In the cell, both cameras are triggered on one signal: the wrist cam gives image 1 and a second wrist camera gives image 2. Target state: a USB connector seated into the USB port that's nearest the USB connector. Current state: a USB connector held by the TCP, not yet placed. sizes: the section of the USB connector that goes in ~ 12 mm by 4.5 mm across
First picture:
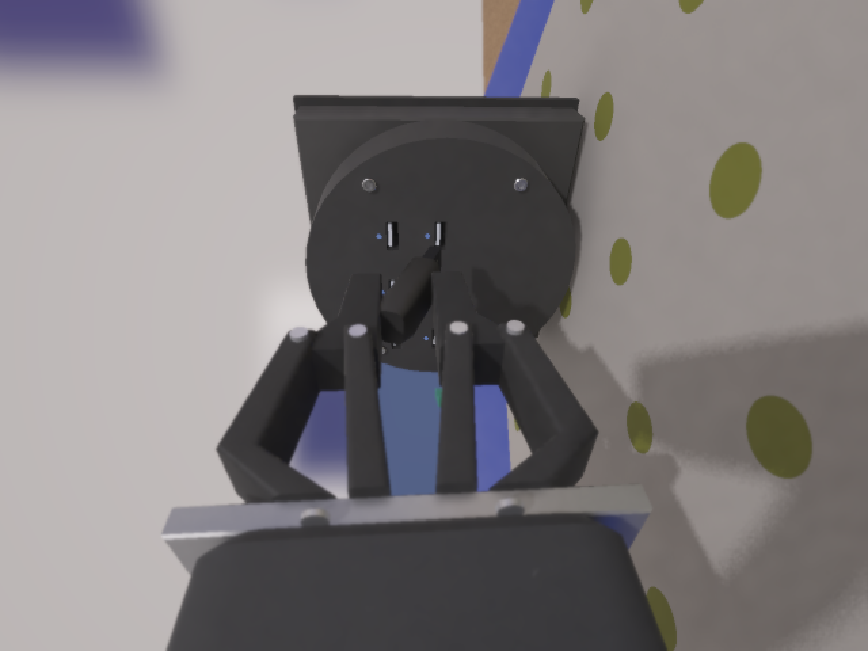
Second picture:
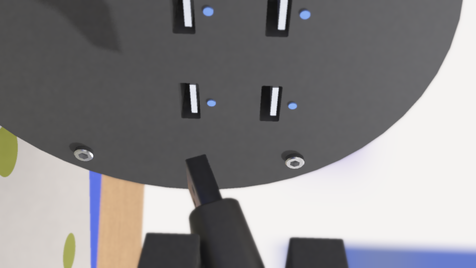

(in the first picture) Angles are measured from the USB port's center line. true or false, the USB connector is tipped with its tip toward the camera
false
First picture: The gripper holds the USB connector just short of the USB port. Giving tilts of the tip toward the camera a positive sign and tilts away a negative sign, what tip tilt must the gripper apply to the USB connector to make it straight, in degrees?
+6°
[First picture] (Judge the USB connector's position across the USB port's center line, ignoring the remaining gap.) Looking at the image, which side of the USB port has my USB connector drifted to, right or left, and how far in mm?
Left, 3.3 mm
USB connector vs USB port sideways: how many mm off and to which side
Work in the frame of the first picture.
3.3 mm, left
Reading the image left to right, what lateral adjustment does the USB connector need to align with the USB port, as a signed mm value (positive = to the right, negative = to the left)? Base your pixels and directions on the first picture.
+3.3 mm
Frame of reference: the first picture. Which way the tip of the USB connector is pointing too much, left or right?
It points too much to the right.
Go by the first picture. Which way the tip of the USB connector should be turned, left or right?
It should be turned to the left.
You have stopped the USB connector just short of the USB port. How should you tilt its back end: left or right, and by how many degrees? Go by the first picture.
Right, 21°
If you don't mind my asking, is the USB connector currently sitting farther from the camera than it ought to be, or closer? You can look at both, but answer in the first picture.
closer
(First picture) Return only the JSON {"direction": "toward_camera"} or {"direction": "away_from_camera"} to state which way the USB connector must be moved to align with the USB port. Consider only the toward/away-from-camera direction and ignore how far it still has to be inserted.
{"direction": "away_from_camera"}
